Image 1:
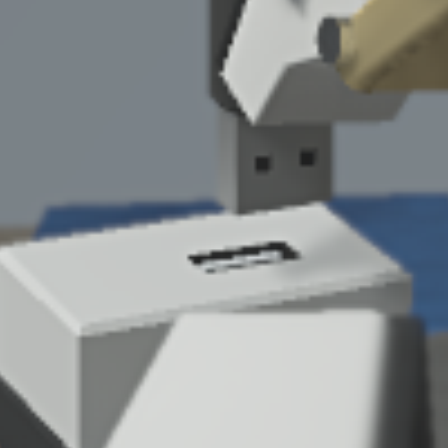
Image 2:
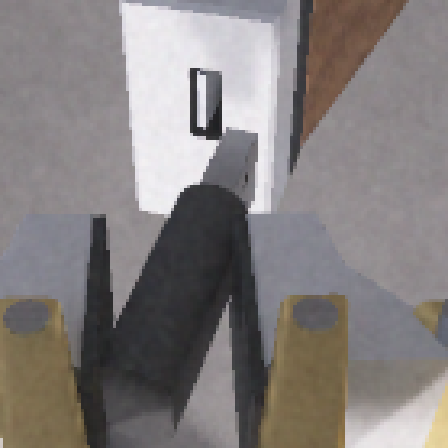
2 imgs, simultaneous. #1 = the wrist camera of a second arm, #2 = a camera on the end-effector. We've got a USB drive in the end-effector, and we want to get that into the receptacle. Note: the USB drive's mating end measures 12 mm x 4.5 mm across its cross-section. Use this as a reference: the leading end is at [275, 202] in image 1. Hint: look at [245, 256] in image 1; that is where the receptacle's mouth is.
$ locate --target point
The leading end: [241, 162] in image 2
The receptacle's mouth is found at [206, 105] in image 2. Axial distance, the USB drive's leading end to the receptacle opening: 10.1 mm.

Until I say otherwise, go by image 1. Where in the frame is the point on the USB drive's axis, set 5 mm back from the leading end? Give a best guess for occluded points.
[275, 159]
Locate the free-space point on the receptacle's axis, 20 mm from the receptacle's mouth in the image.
[252, 90]
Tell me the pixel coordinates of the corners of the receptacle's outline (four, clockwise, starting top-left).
[185, 256], [283, 240], [304, 257], [205, 273]
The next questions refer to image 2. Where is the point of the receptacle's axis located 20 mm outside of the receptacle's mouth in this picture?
[162, 195]
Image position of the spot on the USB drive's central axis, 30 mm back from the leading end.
[165, 334]
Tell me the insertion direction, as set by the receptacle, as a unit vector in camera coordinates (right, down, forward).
[0.29, -0.73, 0.62]
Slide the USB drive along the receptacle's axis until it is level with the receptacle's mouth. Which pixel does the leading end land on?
[258, 119]
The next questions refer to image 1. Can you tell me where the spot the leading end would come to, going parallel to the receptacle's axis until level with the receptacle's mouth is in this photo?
[271, 285]
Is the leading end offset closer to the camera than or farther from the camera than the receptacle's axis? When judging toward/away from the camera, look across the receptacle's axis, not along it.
Closer
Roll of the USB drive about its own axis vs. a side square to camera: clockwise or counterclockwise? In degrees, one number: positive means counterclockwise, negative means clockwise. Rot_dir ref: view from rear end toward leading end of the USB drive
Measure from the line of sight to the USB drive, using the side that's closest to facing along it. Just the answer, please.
27.5
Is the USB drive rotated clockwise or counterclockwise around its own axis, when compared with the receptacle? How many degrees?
Clockwise, 1.1°
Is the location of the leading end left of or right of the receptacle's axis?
Right
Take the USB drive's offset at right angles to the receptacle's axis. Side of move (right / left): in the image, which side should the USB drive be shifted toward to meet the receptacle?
Left
